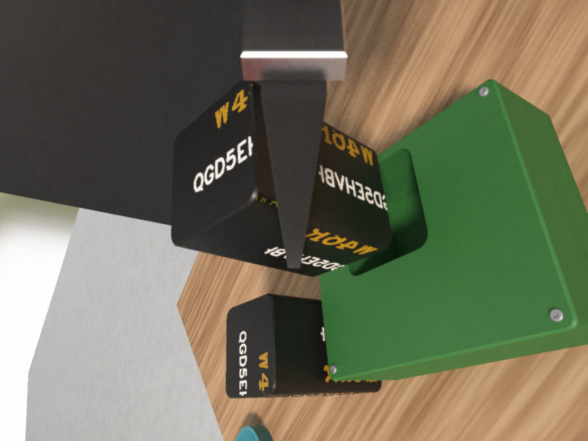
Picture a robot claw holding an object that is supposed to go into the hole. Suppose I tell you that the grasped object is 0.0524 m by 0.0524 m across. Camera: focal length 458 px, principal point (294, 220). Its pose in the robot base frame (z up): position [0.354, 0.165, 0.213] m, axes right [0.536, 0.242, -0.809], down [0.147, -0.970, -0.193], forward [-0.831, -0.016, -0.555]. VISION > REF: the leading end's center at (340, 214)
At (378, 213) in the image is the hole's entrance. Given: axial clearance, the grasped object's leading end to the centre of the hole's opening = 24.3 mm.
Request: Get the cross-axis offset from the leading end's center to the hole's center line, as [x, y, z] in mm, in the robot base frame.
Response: [-0.5, 5.2, 0.0]
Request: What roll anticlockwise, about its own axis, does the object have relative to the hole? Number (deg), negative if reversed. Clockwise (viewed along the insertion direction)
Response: 0
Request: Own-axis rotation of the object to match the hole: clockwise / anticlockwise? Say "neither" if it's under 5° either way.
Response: neither
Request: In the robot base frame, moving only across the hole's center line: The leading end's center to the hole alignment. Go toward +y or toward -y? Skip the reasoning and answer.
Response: +y
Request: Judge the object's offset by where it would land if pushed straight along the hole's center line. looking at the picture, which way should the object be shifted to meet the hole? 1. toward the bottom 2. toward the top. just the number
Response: 2
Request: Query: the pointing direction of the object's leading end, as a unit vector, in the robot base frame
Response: [-0.14, -0.07, -0.99]
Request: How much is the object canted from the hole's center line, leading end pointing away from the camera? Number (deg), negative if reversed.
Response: 8
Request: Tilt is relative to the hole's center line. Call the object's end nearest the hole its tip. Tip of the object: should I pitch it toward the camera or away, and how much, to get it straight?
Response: Toward, 8°
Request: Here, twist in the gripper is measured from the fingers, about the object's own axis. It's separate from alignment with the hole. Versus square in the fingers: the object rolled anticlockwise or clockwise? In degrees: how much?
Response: Anticlockwise, 1°
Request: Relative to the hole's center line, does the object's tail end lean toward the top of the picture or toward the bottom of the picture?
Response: Up
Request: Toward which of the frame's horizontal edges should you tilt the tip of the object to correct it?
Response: Toward the top edge
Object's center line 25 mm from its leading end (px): (305, 200)
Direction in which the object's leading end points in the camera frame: [0.71, 0.24, 0.67]
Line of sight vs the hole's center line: 46°
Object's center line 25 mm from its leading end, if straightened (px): (299, 203)
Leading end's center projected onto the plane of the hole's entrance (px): (376, 223)
